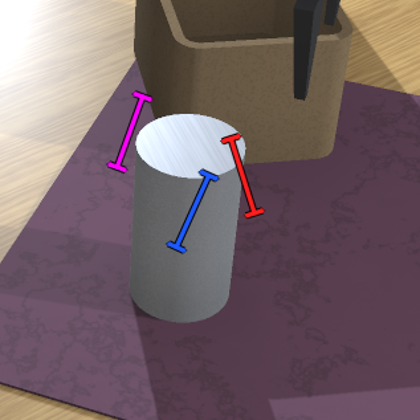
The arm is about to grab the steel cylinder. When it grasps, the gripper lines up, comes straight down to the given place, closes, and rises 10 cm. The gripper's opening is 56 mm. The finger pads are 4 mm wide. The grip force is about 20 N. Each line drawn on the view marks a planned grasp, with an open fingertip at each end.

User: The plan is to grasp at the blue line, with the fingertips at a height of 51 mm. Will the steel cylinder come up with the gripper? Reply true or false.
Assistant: true
